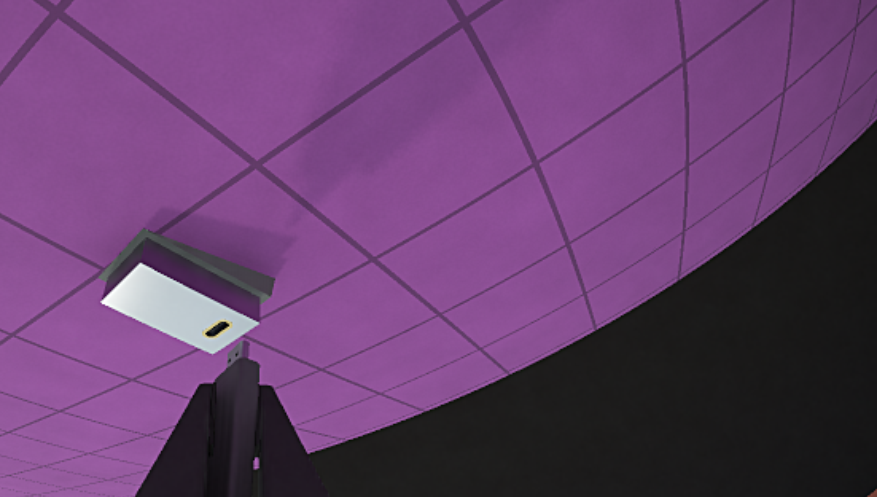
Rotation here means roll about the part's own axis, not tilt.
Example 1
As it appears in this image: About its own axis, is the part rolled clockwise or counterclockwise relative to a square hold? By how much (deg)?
28° clockwise
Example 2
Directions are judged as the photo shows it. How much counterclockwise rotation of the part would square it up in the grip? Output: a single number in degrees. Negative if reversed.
28
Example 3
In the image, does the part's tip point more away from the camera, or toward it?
away
